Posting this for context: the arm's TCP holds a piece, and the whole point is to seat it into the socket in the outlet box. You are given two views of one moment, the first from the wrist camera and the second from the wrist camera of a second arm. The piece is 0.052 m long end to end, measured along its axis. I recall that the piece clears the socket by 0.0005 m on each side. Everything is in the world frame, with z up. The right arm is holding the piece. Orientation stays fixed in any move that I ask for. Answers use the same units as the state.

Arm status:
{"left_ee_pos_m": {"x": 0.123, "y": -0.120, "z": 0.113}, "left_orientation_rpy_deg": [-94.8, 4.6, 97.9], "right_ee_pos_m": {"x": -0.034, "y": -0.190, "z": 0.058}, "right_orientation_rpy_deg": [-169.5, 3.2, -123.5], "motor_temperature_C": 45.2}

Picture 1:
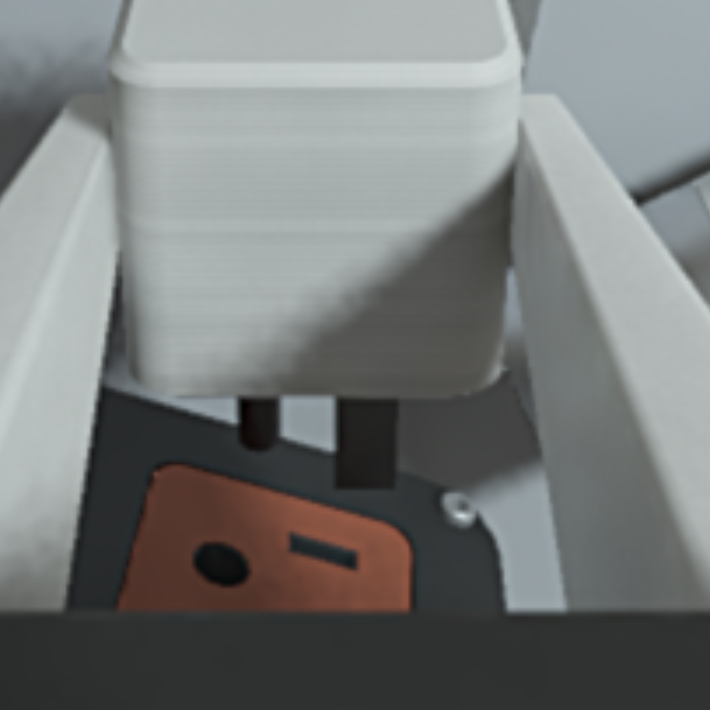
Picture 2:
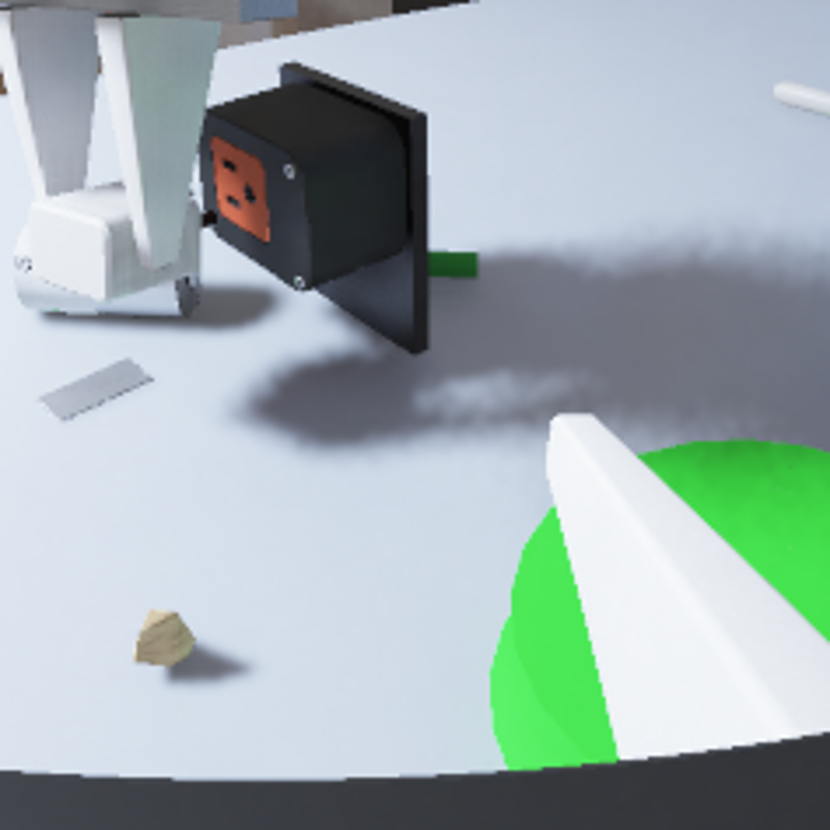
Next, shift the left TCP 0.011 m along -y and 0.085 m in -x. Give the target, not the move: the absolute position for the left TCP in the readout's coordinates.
{"x": 0.038, "y": -0.131, "z": 0.113}
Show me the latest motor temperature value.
45.2 C
